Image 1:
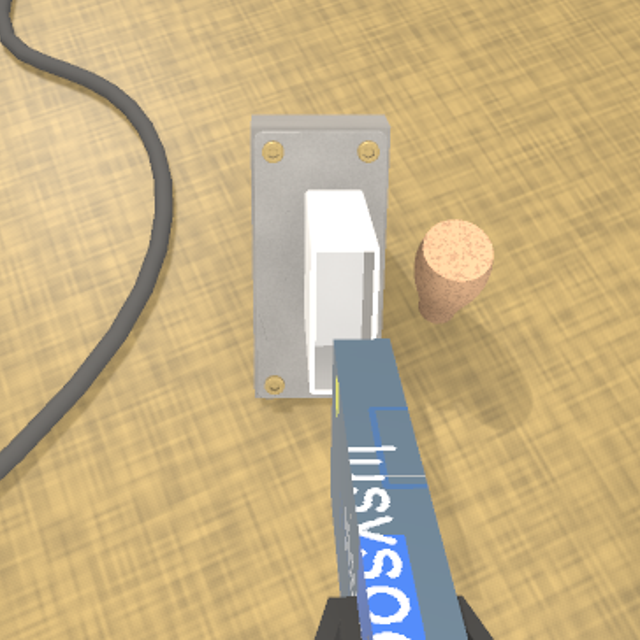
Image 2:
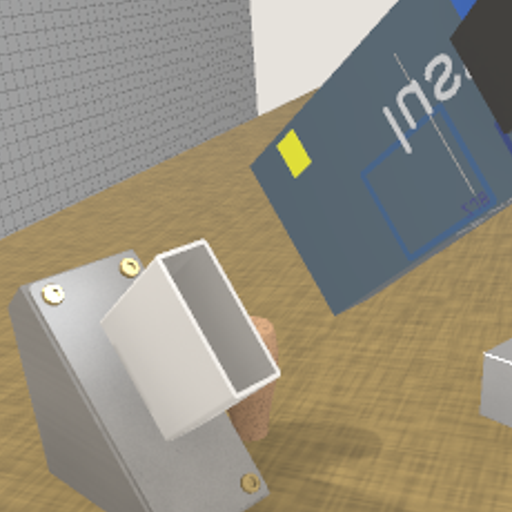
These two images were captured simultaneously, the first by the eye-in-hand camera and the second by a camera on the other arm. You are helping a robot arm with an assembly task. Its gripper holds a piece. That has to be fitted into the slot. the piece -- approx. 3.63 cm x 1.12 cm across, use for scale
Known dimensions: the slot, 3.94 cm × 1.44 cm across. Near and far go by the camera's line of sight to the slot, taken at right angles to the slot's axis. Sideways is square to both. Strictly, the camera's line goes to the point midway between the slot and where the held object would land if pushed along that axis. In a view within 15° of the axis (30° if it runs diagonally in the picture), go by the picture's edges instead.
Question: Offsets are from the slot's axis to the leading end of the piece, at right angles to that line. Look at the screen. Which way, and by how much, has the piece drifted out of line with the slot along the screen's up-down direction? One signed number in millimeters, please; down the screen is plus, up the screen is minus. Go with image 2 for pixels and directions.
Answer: -1 mm
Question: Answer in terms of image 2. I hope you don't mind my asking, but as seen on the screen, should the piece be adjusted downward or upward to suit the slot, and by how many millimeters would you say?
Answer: Downward, 1 mm
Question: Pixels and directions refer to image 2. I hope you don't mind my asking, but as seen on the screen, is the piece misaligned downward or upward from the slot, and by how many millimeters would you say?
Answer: Upward, 1 mm
